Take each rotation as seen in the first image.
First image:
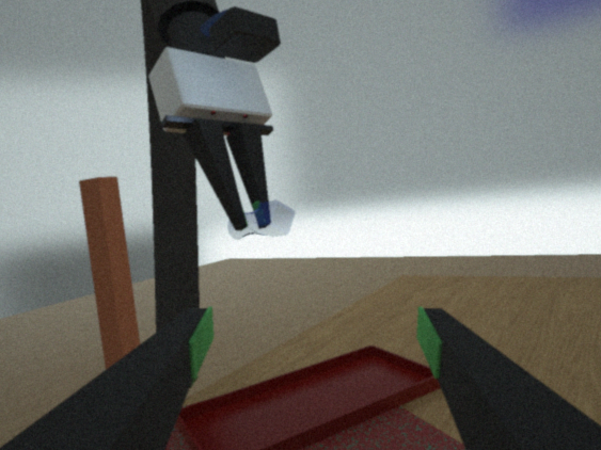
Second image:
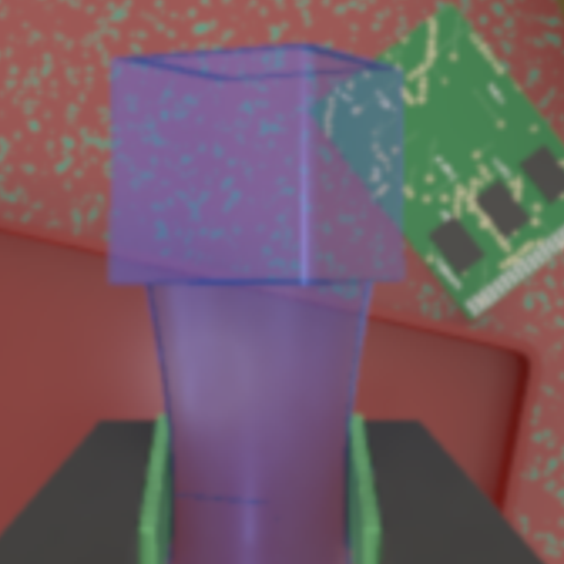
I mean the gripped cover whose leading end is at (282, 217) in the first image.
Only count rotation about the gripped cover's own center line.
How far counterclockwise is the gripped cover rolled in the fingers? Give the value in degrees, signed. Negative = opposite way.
-28

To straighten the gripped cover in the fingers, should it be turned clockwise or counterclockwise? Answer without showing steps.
Counterclockwise
